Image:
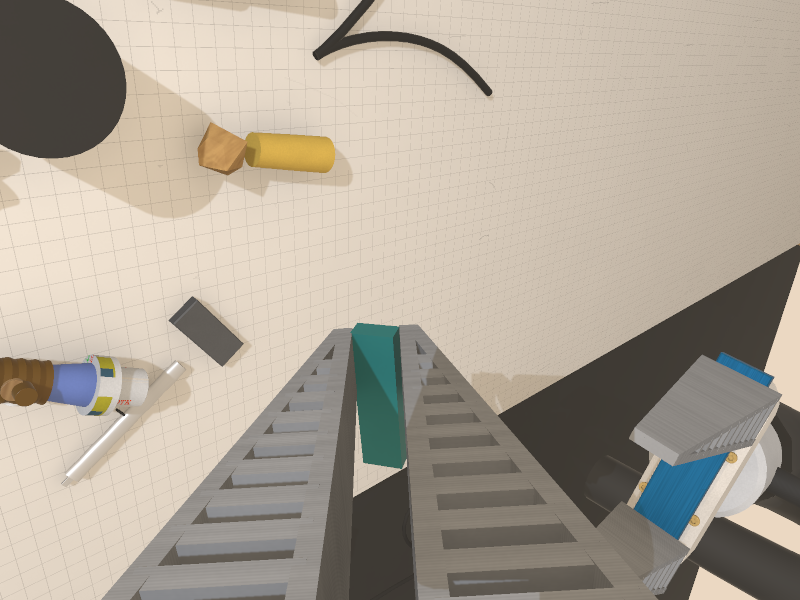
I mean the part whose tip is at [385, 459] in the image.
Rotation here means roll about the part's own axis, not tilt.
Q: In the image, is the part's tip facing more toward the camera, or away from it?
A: Away
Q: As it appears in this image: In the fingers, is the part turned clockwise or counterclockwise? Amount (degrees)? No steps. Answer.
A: 18 deg clockwise
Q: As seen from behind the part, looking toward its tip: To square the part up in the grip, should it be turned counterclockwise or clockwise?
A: Counterclockwise
